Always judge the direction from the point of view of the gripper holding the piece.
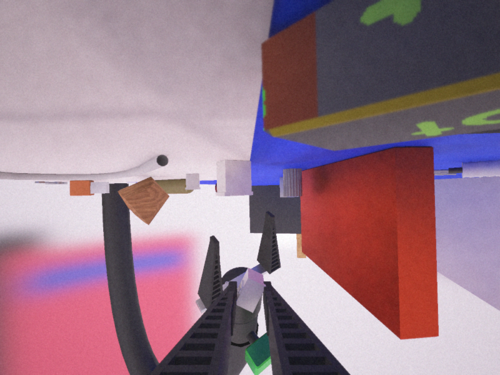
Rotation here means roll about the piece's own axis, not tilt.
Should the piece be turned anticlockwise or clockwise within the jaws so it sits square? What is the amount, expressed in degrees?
Anticlockwise, 26°
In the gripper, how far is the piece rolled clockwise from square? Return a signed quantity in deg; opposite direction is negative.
26
